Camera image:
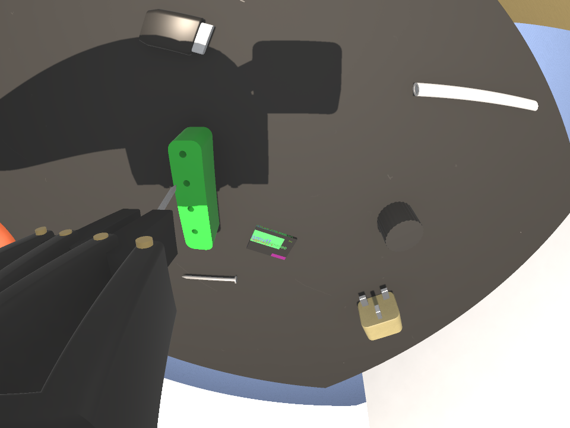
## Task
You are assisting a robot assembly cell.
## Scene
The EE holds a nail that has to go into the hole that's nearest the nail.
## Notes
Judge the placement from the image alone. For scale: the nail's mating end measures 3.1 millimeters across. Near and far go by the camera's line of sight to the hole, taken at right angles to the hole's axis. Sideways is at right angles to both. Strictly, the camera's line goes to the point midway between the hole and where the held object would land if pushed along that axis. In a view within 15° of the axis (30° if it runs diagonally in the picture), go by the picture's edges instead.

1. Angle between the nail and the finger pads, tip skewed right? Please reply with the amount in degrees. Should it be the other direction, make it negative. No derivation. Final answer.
-3

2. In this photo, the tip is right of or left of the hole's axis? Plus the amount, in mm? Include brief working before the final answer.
Tip at (175, 185), hole at (186, 183)
Gap along the axis ≈ 5.3 mm
Pushed straight in, it lands at (179, 180)
Its miss has a component of 7.9 px left
Scale that way ≈ 1.74 px/mm
Offset = 7.9 / 1.74 = 4.5 mm
Final answer: 4.5 mm left
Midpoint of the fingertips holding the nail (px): (148, 231)
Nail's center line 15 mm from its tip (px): (166, 200)
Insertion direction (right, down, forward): [0.00, -0.60, 0.80]
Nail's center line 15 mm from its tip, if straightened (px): (165, 200)
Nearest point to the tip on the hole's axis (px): (183, 188)
